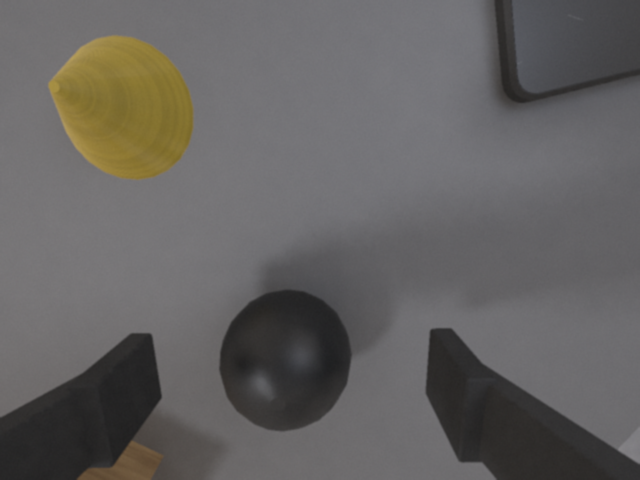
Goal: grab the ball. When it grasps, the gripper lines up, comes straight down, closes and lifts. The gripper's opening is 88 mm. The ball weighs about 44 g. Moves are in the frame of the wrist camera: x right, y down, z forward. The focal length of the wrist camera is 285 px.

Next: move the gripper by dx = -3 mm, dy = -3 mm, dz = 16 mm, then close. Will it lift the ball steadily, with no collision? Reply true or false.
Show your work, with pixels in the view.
Open fingertips: [174, 341] and [404, 337]
Their height above the table: 31 mm
Way in: clear.
The fingers overlap it by 21 mm from their tips.
Width at the pads: 50 mm
Once gripped, the pads press on it about 10° from head-on.
Weight: about 44 g
Center of mass: [287, 354], 10 mm horizontally from the middle of where it's gripped
The pads can hold that.
Answer: true

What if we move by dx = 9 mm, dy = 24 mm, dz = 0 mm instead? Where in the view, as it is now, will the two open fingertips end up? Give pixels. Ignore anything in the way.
[185, 438] and [454, 434]

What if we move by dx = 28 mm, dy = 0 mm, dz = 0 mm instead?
[244, 366] and [513, 361]

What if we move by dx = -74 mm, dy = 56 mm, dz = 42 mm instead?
[52, 444] and [238, 441]
